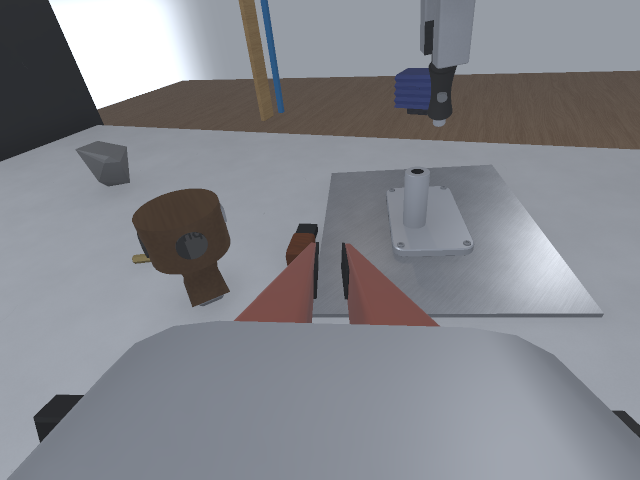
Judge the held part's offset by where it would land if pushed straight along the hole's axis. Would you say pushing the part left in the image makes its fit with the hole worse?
No
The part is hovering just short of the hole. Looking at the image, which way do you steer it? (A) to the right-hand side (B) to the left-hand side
B
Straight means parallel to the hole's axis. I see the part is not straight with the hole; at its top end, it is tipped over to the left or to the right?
It is tipped to the left.
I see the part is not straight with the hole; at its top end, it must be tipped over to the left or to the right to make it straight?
It must be tipped to the right.
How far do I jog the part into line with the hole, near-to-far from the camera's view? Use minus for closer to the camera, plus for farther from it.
-12 mm
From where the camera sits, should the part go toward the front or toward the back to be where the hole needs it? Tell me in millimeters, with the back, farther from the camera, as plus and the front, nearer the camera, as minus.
-12 mm
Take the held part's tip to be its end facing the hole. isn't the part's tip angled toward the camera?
no
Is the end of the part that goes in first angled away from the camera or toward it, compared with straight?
away
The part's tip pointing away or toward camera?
away
